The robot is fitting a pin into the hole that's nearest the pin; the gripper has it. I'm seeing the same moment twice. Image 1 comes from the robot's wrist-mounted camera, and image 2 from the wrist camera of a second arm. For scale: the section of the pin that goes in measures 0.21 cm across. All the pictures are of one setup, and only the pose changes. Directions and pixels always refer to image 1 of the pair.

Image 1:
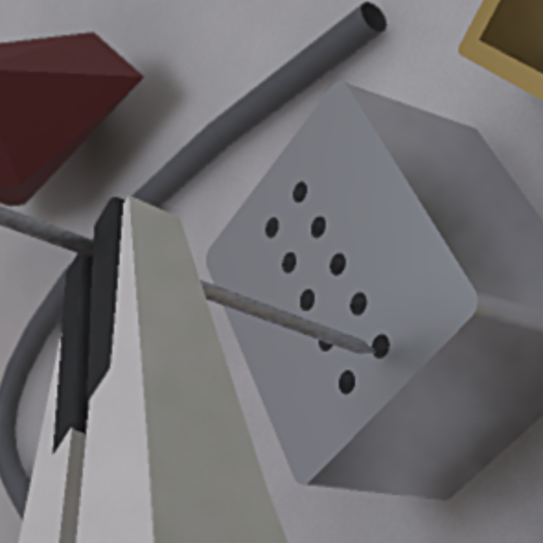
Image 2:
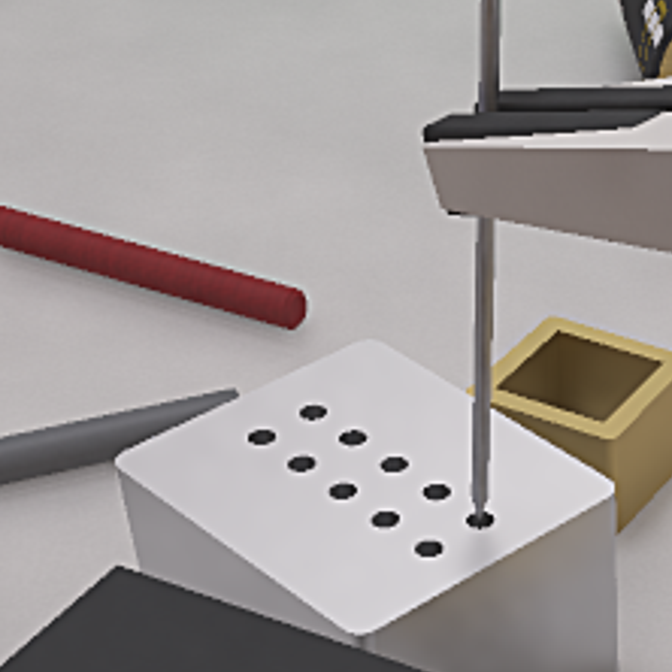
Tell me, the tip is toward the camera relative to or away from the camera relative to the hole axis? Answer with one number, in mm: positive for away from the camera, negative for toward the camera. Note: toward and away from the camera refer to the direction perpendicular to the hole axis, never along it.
0
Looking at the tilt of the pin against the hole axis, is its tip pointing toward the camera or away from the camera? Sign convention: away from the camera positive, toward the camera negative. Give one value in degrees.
4
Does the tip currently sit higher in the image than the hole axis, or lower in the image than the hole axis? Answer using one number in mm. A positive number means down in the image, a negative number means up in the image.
1
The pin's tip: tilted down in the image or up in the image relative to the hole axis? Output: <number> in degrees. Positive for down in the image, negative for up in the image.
6
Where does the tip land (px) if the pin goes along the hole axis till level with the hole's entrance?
(379, 353)

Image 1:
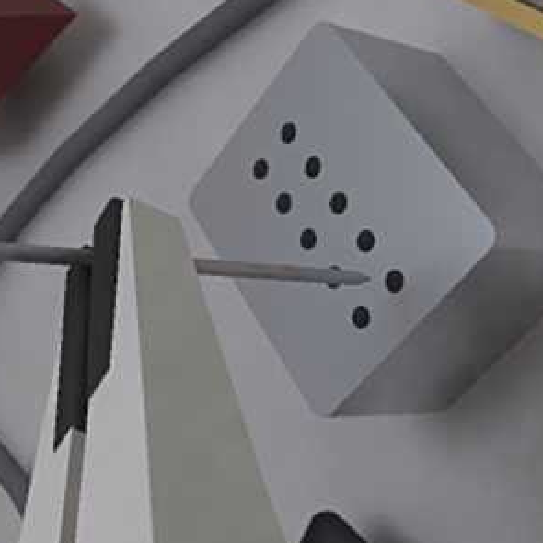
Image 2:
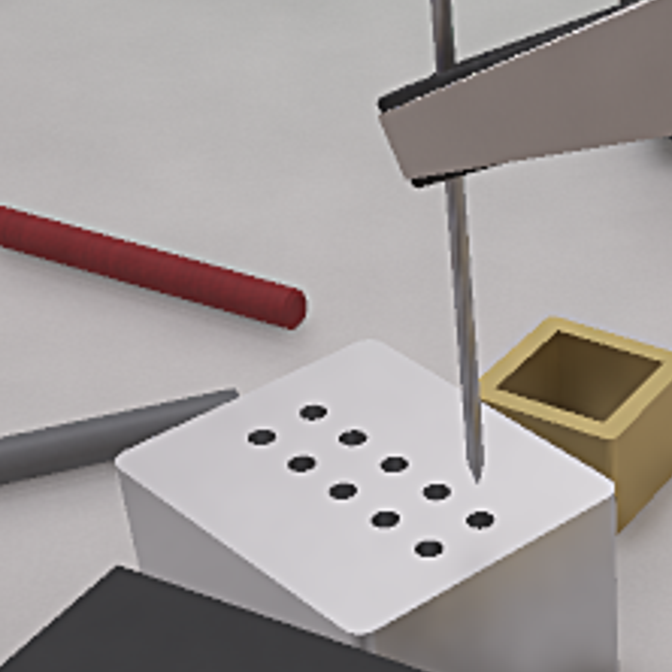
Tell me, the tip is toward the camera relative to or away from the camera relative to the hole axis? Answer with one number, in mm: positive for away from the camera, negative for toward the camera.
0
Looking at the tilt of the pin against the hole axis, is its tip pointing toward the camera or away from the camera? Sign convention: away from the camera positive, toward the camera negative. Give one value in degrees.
0
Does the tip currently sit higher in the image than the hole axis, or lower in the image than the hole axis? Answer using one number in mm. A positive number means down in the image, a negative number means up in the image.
0
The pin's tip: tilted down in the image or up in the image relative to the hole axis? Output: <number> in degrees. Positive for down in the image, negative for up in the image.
0
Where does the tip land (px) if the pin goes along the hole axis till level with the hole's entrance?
(394, 281)
